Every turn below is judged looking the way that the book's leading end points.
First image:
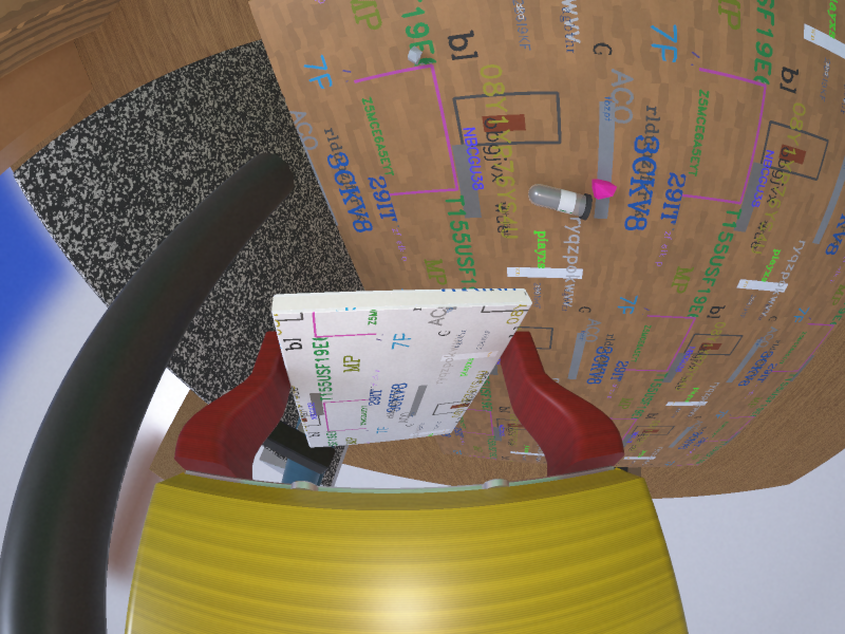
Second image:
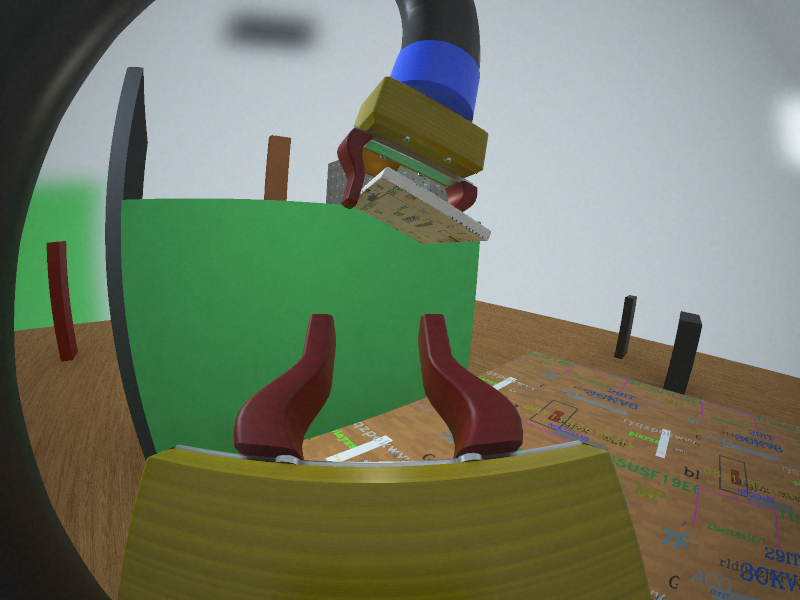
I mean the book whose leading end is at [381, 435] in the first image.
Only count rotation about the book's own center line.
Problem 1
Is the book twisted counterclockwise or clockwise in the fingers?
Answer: counterclockwise
